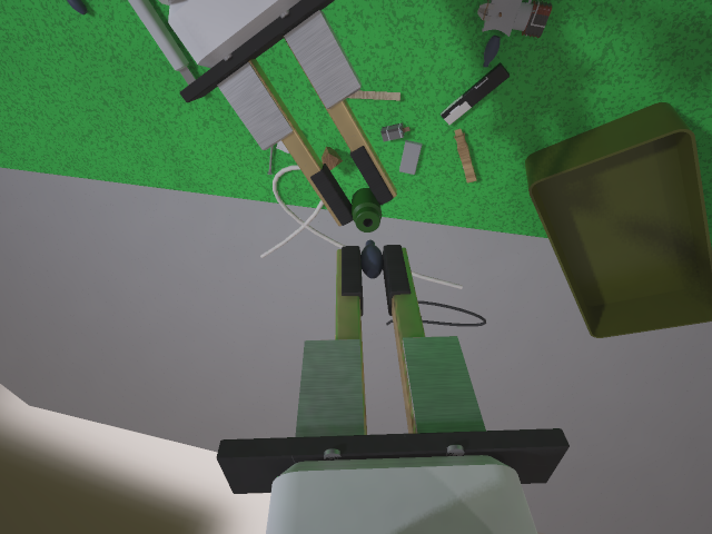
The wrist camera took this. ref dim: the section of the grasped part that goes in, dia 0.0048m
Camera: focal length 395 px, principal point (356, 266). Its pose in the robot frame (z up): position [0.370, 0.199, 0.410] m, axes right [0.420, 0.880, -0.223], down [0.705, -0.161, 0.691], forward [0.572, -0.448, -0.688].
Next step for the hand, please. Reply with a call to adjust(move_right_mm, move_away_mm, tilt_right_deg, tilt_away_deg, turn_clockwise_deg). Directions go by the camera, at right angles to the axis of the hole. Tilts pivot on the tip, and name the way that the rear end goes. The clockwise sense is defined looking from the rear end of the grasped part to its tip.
adjust(0.0, 0.0, 0, 0, 0)
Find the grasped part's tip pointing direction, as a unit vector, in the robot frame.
[0.00, -0.28, -0.96]
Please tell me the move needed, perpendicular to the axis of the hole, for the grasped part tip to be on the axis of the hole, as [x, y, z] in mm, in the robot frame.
[0.0, 0.0, 0.0]
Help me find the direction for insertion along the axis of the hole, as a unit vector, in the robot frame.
[0.00, -0.28, -0.96]
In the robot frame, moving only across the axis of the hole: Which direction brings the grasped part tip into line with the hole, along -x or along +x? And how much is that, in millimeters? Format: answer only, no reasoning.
0.0 mm
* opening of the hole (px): (367, 222)
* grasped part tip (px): (370, 243)
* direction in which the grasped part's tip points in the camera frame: [-0.03, -0.62, 0.79]
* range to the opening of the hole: 22.4 cm
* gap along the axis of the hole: 20.7 mm
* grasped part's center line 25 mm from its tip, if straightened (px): (373, 273)
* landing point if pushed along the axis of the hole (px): (367, 222)
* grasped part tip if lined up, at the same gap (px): (370, 243)
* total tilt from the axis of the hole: 0 deg
